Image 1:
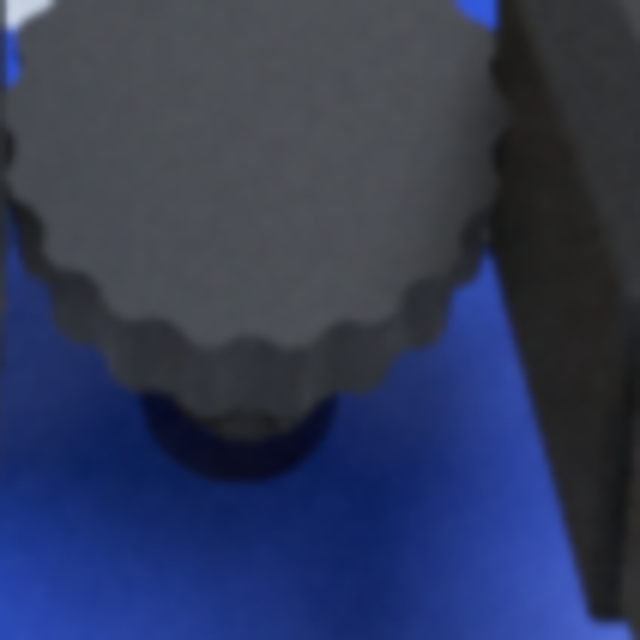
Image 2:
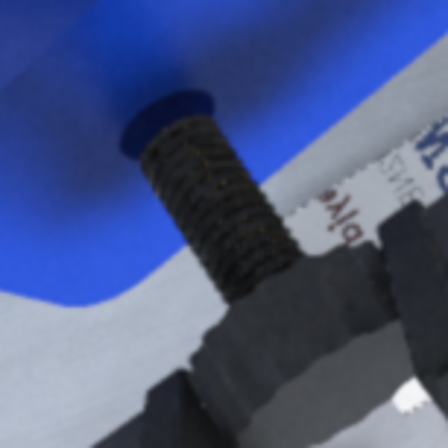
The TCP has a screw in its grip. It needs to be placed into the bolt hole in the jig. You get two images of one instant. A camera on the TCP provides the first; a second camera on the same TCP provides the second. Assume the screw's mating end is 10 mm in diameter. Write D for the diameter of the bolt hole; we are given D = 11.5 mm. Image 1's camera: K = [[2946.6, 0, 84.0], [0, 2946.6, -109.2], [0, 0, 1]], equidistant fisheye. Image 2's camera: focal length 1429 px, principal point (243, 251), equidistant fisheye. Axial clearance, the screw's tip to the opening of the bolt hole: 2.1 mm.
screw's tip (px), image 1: (247, 361)
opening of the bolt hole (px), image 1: (239, 389)
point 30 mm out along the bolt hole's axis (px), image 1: (268, 174)
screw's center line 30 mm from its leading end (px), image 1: (253, 138)
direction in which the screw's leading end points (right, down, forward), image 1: [0.04, 0.50, 0.87]
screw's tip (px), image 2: (177, 145)
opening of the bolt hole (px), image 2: (167, 125)
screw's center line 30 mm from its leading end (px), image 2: (324, 368)
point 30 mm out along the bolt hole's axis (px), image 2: (303, 354)
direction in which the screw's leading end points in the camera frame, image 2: [-0.50, -0.76, 0.42]
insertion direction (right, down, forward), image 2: [-0.47, -0.78, 0.41]
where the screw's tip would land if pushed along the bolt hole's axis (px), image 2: (168, 130)
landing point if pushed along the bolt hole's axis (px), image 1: (245, 374)

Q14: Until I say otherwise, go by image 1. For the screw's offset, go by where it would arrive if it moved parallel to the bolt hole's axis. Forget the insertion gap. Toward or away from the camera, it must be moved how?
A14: Toward the camera

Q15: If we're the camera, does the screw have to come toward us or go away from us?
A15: toward us

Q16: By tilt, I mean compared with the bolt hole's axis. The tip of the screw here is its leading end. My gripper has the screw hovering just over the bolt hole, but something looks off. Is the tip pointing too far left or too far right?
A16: Too far right.

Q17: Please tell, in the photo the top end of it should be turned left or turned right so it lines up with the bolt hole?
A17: right
